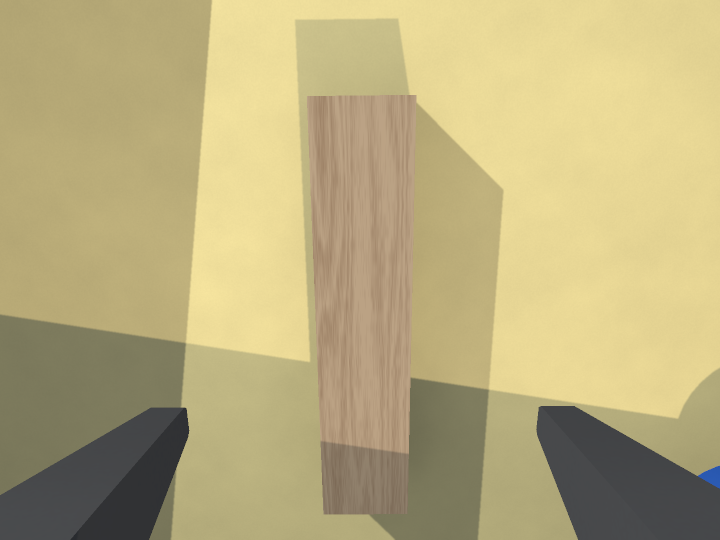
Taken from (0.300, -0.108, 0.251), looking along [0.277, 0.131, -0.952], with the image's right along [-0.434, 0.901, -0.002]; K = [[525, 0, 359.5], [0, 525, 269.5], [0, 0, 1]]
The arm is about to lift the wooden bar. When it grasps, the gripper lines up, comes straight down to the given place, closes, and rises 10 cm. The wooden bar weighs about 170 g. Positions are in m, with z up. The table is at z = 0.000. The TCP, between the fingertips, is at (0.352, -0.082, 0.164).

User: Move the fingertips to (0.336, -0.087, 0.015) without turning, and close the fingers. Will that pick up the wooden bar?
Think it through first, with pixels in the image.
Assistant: Open fingertips: (294, 197) and (443, 196)
Their height above the table: 0.015 m
Way in: clear.
The fingers overlap it by 0.015 m from their tips.
Width at the pads: 0.043 m
Once gripped, the pads press on it head-on.
Weight: about 170 g
Center of mass: (363, 319), 0.060 m horizontally from the middle of where it's gripped
The pads can hold that.
Answer: Yes.
